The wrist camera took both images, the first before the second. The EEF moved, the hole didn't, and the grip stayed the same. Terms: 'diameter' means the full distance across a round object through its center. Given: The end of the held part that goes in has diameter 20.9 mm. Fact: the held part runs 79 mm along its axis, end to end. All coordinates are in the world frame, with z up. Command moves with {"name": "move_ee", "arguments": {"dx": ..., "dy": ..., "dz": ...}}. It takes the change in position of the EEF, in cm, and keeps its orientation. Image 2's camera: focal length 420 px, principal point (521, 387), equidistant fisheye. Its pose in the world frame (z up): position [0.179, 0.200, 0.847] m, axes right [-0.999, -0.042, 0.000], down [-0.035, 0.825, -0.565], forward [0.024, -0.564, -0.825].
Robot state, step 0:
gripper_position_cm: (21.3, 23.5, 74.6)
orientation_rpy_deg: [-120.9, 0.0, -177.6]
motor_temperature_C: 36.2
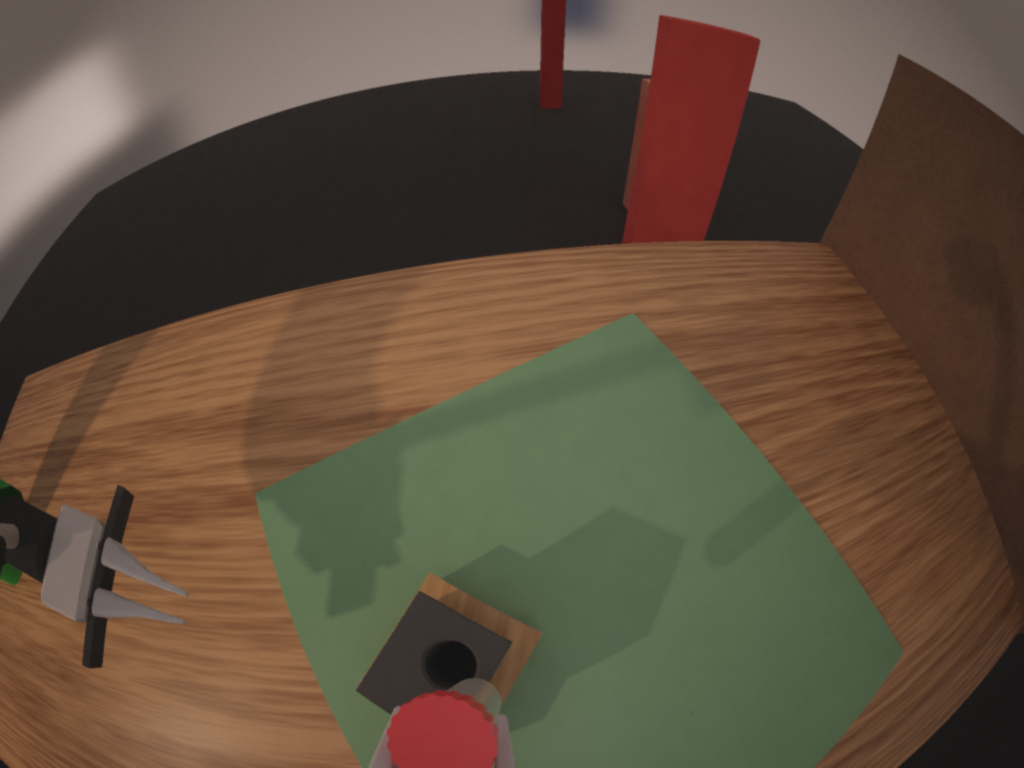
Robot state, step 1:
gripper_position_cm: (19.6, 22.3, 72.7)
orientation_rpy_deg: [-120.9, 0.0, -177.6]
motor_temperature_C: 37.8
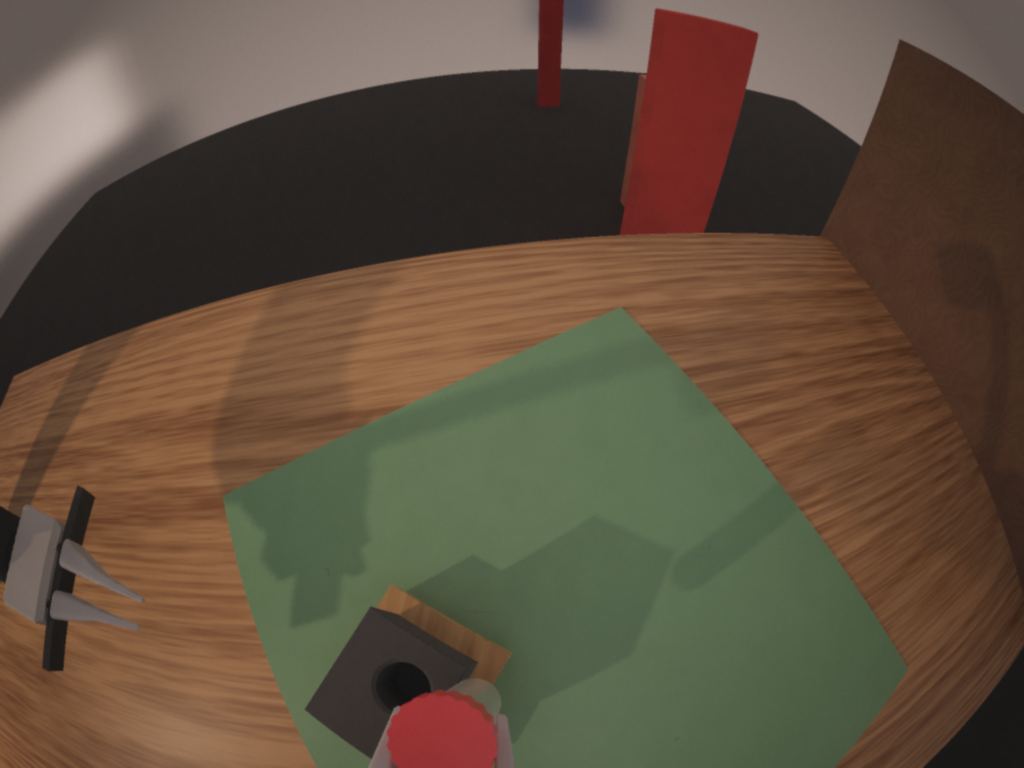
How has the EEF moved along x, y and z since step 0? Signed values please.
(-1.7, -1.2, -1.9)
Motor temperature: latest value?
37.8 C
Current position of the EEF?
(19.6, 22.3, 72.7)
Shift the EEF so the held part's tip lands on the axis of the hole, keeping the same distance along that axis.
{"name": "move_ee", "arguments": {"dx": 3.1, "dy": -0.1, "dz": 0.0}}
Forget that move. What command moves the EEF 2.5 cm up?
{"name": "move_ee", "arguments": {"dx": 0.0, "dy": 0.0, "dz": 2.5}}
